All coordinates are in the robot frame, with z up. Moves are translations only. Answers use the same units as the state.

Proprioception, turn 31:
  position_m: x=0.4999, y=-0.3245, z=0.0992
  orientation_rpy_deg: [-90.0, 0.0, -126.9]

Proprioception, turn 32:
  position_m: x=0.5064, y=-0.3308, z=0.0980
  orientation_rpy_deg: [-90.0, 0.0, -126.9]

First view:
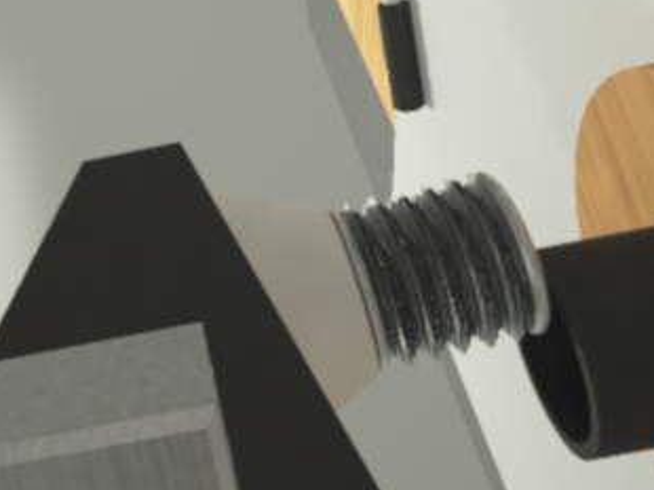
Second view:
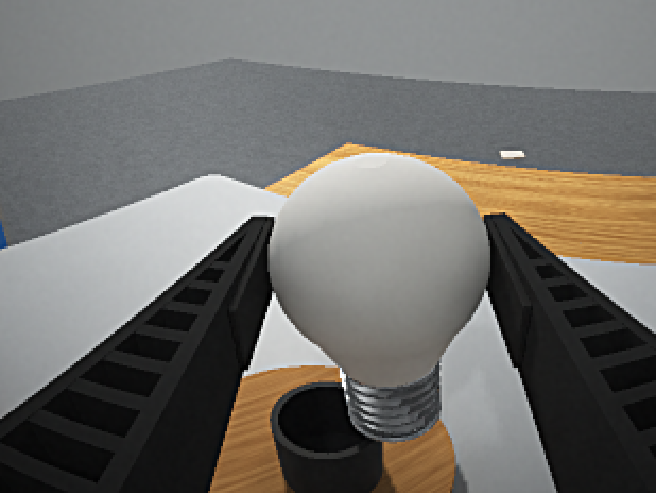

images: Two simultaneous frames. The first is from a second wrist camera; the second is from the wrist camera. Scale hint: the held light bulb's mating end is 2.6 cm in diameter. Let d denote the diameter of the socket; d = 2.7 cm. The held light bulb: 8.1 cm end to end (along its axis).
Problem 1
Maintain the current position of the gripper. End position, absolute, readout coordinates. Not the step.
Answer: x=0.5064, y=-0.3308, z=0.0980
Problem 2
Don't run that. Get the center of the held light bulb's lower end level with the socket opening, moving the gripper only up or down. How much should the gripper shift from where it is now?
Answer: x=0.0000, y=0.0000, z=-0.0031
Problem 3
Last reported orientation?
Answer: [-90.0, 0.0, -126.9]
